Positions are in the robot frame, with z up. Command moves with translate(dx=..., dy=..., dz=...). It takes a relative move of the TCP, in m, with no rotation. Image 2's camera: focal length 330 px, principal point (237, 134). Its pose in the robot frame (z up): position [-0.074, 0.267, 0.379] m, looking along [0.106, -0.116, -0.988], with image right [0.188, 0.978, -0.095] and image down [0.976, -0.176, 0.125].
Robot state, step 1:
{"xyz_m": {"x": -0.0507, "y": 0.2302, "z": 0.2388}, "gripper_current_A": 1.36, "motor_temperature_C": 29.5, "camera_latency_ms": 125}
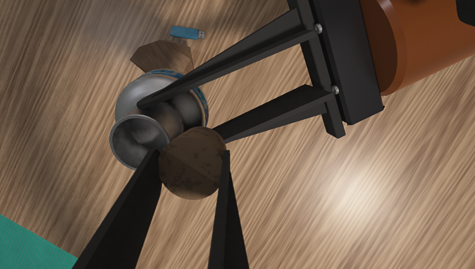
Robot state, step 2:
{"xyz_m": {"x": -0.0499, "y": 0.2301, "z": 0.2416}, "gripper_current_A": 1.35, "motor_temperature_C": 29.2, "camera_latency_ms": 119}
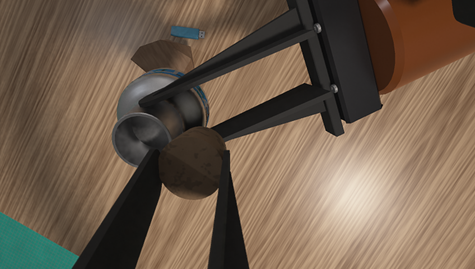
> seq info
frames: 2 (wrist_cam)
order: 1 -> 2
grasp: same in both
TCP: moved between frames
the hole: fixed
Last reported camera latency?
119 ms

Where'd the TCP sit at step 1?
{"x": -0.0507, "y": 0.2302, "z": 0.2388}

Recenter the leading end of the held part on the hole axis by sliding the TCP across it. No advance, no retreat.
translate(dx=-0.0079, dy=-0.0294, dz=0.0017)
